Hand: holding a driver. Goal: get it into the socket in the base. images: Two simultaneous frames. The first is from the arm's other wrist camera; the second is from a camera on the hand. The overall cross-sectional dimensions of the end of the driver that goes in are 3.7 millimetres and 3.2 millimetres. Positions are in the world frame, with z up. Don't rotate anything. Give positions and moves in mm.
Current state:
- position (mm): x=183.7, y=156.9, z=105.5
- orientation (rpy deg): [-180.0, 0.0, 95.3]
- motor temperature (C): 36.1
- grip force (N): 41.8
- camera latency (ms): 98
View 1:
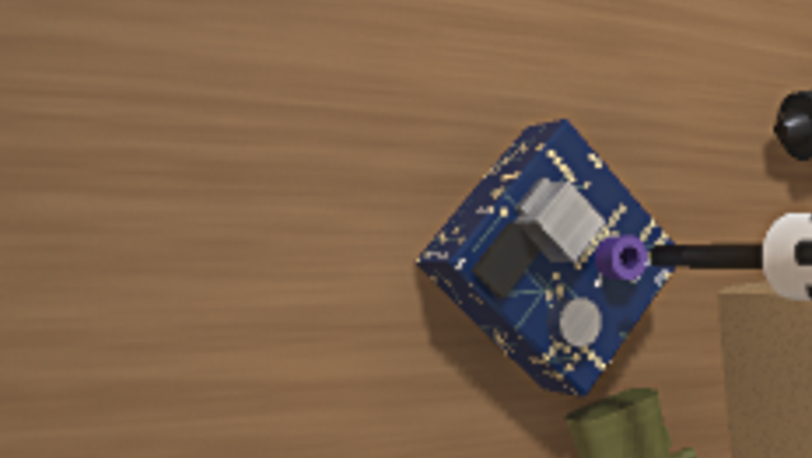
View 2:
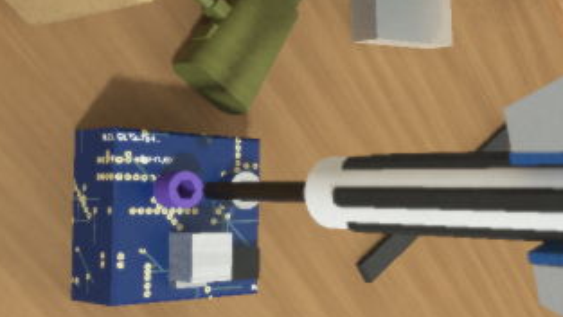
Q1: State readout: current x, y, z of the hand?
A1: x=183.7, y=156.9, z=105.5

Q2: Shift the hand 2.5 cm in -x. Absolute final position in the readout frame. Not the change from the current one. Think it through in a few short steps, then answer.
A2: Now at x=183.7, y=156.9, z=105.5
Move by x=-25.0, y=0.0, z=0.0
x: 183.7 - 25.0 = 158.7
y: 156.9 + 0.0 = 156.9
z: 105.5 + 0.0 = 105.5
So: x=158.7, y=156.9, z=105.5

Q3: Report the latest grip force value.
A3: 41.8 N
